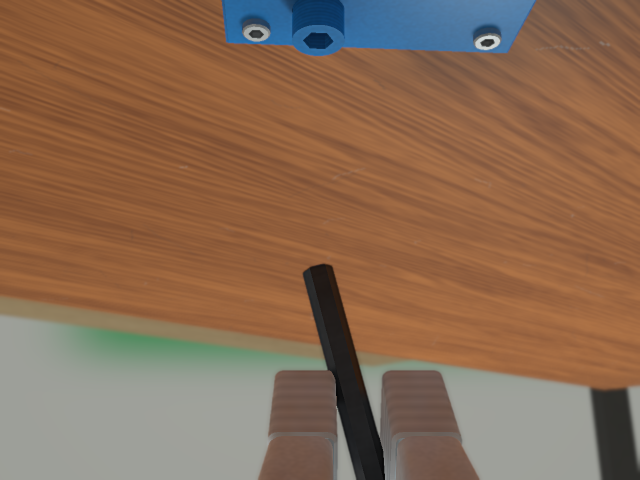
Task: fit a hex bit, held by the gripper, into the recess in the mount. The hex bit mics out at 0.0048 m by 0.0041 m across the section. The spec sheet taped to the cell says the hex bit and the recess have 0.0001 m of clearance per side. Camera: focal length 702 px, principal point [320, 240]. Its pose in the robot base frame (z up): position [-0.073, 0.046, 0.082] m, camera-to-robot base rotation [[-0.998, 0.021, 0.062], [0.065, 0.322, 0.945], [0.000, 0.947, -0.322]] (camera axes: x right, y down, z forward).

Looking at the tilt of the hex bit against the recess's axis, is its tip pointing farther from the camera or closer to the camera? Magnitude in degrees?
Closer, 2°
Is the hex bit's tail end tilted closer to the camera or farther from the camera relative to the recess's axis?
Farther
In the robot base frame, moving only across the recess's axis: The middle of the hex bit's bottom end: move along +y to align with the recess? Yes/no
No
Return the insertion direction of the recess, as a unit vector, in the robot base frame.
[0.00, 0.00, -1.00]
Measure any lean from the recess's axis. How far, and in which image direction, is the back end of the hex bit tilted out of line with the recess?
15° to the right
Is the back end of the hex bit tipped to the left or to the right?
right
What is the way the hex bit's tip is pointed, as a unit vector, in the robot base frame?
[0.25, -0.05, -0.97]
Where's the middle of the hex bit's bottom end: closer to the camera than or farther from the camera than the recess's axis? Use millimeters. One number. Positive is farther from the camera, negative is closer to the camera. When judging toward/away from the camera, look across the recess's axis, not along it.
6
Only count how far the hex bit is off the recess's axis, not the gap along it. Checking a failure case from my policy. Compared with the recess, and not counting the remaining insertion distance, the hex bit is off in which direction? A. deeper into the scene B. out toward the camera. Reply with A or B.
A
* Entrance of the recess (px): [318, 40]
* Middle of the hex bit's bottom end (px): [316, 267]
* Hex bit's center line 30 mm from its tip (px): [370, 467]
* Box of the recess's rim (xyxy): [303, 32, 333, 48]
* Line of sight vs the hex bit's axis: 76°
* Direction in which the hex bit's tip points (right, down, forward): [-0.25, -0.93, 0.28]
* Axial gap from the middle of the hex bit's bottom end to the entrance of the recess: 37 mm
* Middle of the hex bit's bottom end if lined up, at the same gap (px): [318, 256]
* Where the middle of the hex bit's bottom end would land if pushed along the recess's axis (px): [317, 60]
